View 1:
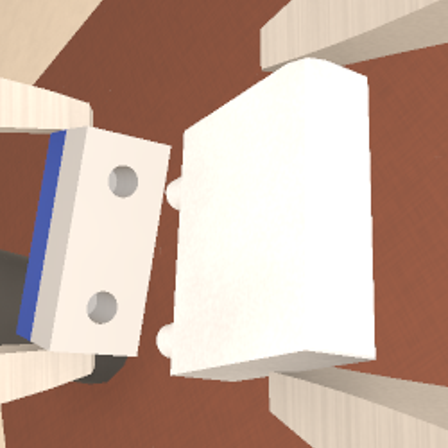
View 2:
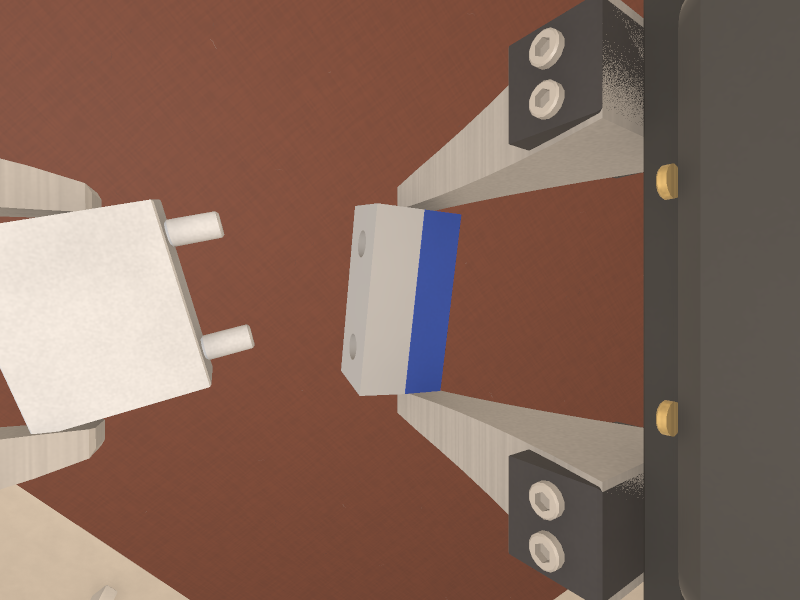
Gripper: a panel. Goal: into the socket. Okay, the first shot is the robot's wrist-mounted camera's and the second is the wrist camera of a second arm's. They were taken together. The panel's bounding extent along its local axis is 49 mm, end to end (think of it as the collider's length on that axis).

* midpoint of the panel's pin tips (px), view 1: (174, 266)
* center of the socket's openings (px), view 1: (112, 244)
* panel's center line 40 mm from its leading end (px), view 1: (303, 215)
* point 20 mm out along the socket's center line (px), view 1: (152, 251)
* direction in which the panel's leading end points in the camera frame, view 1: [-0.59, 0.25, 0.77]
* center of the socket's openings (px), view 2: (357, 296)
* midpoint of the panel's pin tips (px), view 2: (237, 281)
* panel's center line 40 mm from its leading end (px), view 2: (50, 324)
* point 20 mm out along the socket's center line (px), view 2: (283, 292)
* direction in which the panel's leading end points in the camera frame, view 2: [0.92, -0.25, 0.31]
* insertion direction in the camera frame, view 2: [0.93, 0.04, 0.37]
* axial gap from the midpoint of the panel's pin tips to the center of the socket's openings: 31.5 mm
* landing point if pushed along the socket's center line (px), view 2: (358, 288)
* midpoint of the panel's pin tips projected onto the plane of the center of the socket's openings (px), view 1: (108, 253)

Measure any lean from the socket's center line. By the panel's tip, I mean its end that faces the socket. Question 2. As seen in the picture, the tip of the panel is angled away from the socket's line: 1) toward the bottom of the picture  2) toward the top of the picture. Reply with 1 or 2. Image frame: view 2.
2

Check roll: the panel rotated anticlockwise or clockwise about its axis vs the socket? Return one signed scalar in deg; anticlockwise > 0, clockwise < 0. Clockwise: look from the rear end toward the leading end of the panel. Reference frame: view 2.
-3

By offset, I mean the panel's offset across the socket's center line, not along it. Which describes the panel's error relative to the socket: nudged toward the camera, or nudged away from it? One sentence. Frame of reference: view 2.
It's nudged toward the camera.

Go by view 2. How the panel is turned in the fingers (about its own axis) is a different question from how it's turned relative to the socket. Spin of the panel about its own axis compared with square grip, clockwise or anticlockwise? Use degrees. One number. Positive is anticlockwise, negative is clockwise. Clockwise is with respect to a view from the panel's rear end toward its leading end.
-13

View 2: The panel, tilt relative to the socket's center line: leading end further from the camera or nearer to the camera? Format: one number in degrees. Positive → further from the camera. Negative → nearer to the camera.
-2

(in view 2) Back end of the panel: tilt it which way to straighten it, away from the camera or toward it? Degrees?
Toward the camera, 2°
